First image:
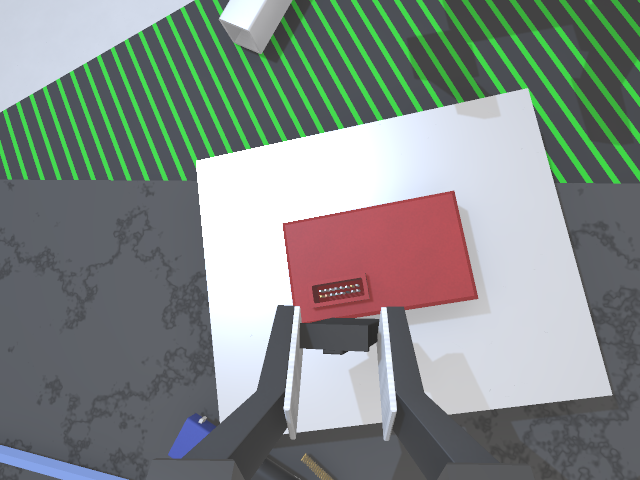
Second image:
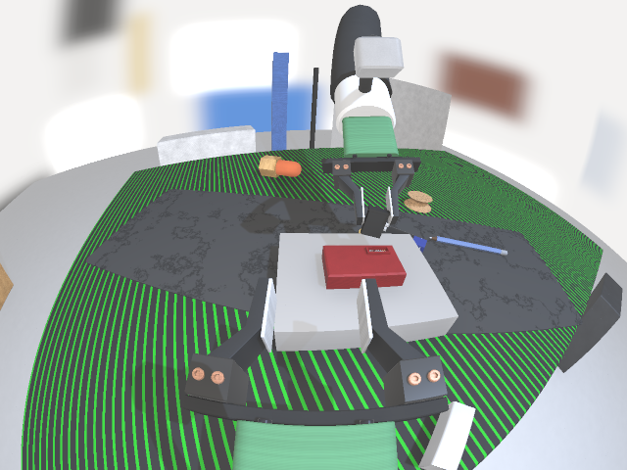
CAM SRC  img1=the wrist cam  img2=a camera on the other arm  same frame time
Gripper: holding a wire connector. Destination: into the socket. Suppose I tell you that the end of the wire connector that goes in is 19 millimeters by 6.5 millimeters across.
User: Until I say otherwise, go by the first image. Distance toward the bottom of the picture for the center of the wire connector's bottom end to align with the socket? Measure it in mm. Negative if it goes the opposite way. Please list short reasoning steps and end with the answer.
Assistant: Leading end at (356, 327), socket at (337, 290)
Gap along the axis ≈ 6.5 mm
Pushed straight in, it lands at (358, 326)
Its miss has a component of 36.0 px toward the bottom of the picture
Scale that way ≈ 2.77 px/mm
Offset = 36.0 / 2.77 = 13.0 mm
Answer: -13.0
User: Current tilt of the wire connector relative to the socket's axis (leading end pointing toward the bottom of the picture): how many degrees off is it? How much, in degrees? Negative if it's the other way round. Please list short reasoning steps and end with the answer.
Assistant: Leading end at (356, 327)
20 mm back along its center line: (339, 334)
If it were straight, that would be at (349, 332)
The difference has a component of 2.1 px toward the bottom of the picture
At about 3.47 px/mm, that's 2.1 / 3.47 = 0.6 mm
Its rear end leans asin(0.6 / 20) = 2° that way, so its leading end points toward the top of the picture
Answer: -2
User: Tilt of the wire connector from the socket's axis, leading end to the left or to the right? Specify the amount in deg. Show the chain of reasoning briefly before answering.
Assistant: Leading end at (356, 327)
20 mm back along its center line: (339, 334)
If it were straight, that would be at (349, 332)
The difference has a component of 10.3 px to the left
At about 3.35 px/mm, that's 10.3 / 3.35 = 3.1 mm
Its rear end leans asin(3.1 / 20) = 9° that way, so its leading end points to the right
Answer: 9 degrees right
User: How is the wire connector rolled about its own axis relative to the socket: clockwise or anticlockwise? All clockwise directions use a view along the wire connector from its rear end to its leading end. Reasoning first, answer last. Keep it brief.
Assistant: Across its leading end, its midline runs from (356, 318) to (356, 337)
Matched to the socket, that would run from (355, 318) to (358, 337)
So it's rolled about 9° clockwise
Answer: clockwise
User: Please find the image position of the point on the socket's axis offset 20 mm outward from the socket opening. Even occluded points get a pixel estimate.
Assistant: (328, 288)
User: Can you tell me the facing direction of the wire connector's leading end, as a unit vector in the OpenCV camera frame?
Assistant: [0.31, 0.13, 0.94]
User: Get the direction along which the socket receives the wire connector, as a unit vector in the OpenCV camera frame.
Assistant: [0.16, 0.16, 0.97]
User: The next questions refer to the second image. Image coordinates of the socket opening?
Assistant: (378, 249)
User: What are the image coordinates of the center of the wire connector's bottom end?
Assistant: (370, 234)
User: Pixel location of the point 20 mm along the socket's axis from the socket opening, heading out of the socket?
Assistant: (382, 230)
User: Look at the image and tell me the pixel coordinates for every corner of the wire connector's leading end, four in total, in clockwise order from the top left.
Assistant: (360, 230), (378, 235), (379, 238), (360, 234)
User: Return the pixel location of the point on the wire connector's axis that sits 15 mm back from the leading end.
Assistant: (375, 221)
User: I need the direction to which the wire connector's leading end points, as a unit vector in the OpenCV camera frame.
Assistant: [-0.21, 0.82, 0.54]
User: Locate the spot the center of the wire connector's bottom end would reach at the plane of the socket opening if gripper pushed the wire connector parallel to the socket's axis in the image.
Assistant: (368, 240)
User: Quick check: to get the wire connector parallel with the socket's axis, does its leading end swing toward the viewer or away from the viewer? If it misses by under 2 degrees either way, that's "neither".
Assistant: away
